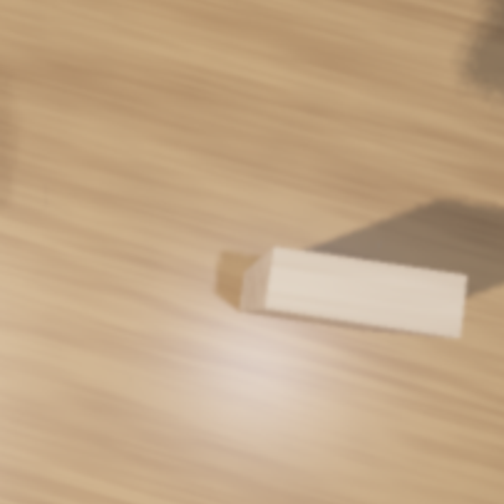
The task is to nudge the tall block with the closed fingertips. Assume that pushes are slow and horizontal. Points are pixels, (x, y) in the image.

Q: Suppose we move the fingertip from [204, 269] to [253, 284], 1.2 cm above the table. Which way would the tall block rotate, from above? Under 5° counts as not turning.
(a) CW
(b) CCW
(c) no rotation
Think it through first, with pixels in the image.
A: In the image, it goes mostly right.
The center of mass is at [329, 297]. Projected to the push's height, it's at [309, 300].
The push's line passes through the center of mass.
Pushing right, through the center of mass, slides it with almost no turn.
Answer: c
